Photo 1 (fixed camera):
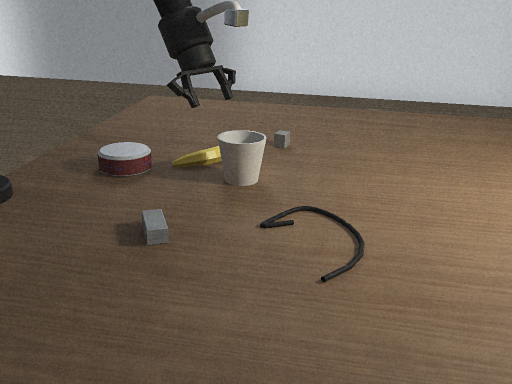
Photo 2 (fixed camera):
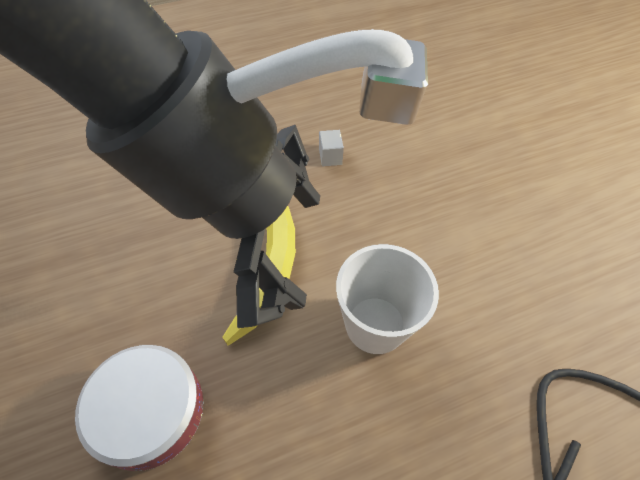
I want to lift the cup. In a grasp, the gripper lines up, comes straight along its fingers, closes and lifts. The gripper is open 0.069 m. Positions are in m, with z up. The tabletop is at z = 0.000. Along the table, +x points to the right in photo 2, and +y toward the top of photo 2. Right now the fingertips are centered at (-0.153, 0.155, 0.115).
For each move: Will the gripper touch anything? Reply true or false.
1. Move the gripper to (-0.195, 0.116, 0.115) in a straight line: false
